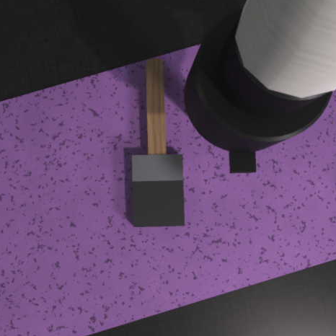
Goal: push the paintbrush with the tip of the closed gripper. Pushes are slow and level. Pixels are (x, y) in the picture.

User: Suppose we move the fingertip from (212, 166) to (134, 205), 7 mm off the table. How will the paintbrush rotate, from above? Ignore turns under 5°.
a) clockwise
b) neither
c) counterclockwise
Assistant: a
